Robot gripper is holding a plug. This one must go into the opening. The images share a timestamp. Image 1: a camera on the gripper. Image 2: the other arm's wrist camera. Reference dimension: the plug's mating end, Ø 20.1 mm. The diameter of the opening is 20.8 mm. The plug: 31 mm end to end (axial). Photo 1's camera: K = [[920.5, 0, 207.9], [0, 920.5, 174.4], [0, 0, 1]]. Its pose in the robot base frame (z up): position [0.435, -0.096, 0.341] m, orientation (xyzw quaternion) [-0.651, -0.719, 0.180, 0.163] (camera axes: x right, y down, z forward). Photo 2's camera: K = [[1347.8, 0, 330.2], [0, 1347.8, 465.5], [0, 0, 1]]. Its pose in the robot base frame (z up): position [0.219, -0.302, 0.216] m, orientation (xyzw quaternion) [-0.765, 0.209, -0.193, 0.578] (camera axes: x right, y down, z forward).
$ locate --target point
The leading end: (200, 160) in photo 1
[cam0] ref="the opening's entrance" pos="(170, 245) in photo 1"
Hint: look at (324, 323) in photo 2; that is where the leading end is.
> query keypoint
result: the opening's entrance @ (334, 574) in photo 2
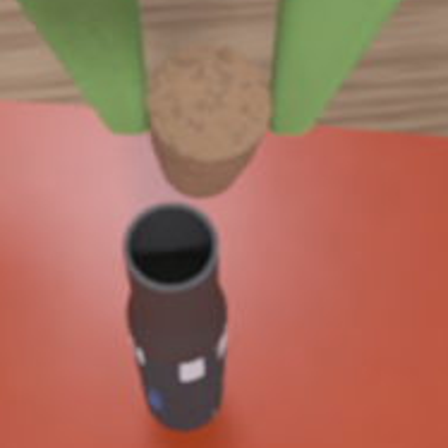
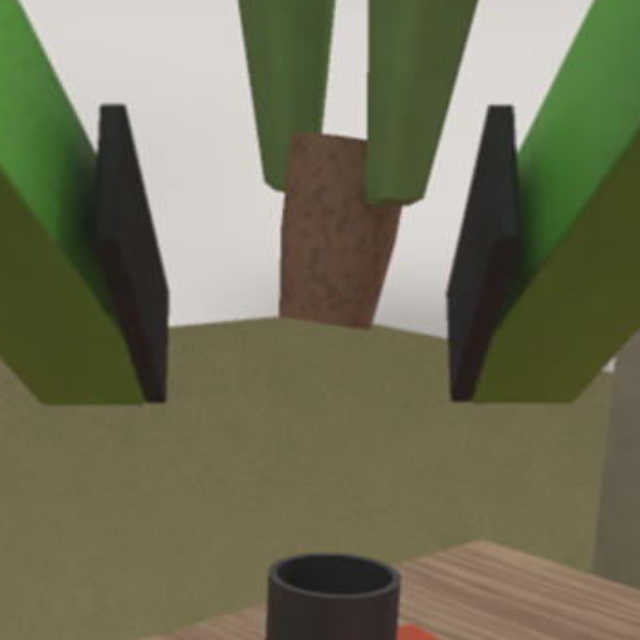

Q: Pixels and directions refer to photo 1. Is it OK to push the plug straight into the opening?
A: No. Tilt the plug's top 2.7 deg left and 10.1 deg to the far side, pivoting on its leading end. Shift the plug 7.5 mm left and 1.1 mm to the far side. Then push it straight in.
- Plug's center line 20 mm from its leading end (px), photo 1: (205, 124)
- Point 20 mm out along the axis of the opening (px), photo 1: (167, 209)
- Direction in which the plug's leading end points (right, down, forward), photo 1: [-0.06, 0.31, 0.95]
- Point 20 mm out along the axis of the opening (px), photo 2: (341, 465)
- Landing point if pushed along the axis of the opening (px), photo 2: (311, 561)
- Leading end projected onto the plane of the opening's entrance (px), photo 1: (201, 248)
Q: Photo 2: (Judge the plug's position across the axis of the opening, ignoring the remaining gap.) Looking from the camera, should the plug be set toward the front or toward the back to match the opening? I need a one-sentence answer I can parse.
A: It should be set toward the front.
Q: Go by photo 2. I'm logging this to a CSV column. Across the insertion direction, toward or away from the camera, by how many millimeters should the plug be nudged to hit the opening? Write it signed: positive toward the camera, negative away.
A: 6.3
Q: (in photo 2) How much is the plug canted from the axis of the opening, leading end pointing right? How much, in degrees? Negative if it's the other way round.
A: -5.6
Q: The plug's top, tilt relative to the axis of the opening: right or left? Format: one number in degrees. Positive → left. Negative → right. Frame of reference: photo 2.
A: -5.6
